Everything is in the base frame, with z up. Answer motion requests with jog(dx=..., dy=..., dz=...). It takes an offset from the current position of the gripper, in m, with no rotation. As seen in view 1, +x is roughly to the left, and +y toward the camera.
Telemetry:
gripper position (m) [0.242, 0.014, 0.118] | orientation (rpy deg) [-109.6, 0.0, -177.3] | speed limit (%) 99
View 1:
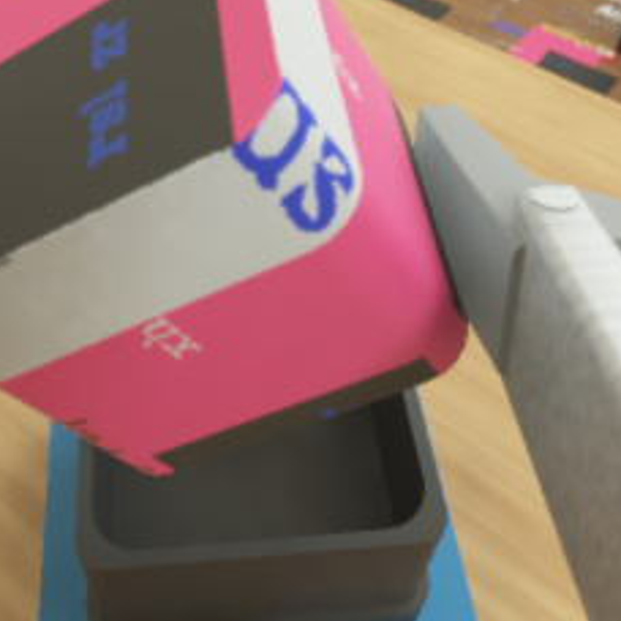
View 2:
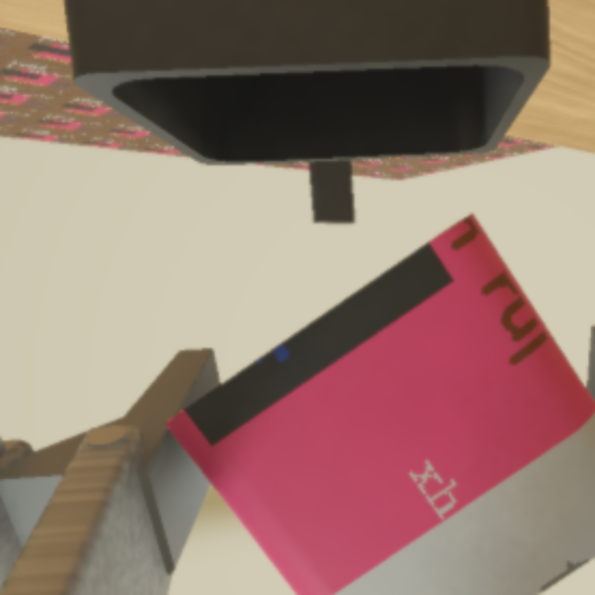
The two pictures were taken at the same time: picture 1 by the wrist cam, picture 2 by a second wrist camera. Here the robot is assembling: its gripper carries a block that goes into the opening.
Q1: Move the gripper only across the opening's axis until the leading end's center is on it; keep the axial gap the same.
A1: jog(dx=0.003, dy=0.002, dz=0.000)
